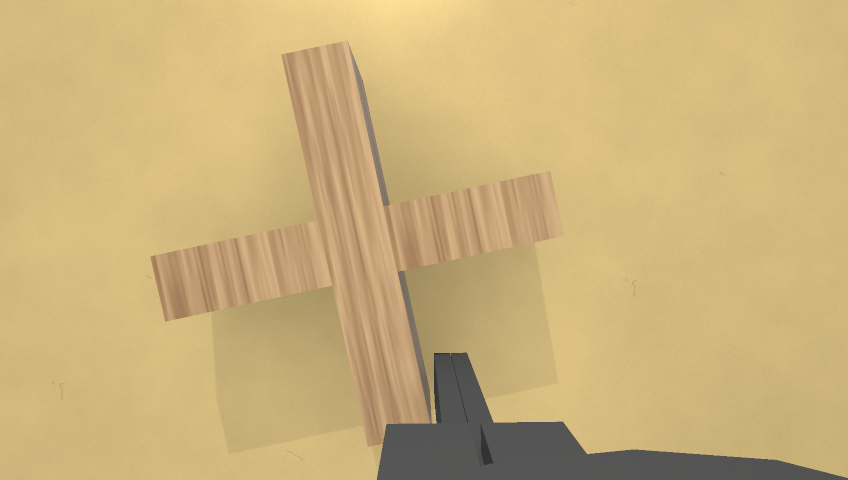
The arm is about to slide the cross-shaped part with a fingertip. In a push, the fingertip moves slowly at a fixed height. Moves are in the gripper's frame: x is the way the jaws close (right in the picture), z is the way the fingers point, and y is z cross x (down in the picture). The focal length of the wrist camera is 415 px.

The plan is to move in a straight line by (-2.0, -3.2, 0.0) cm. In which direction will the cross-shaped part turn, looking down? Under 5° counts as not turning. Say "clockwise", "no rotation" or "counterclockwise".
clockwise

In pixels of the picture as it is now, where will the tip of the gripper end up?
(392, 283)
